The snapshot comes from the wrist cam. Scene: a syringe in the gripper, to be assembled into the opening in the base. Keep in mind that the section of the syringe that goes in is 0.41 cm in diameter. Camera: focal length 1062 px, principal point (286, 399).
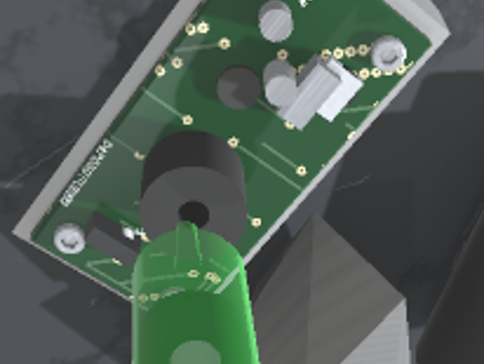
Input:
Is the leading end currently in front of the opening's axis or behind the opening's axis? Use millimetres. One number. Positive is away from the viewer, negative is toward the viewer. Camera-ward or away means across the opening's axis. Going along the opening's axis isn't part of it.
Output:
-2
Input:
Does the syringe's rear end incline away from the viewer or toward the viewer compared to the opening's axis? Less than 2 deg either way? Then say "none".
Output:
toward
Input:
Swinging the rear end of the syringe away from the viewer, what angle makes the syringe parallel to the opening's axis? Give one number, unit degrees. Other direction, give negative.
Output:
3
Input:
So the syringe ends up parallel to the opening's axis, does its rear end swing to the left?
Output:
yes
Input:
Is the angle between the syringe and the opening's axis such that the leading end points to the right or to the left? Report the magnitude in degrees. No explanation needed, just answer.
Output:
2 deg left
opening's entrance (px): (193, 215)
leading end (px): (186, 229)
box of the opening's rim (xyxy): [177, 201, 209, 229]
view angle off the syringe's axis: 28 deg
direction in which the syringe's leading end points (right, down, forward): [-0.11, -0.60, 0.79]
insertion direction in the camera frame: [-0.07, -0.64, 0.77]
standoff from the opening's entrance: 9 mm
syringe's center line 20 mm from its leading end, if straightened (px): (185, 299)
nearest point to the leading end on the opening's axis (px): (193, 241)
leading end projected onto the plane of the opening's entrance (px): (186, 203)
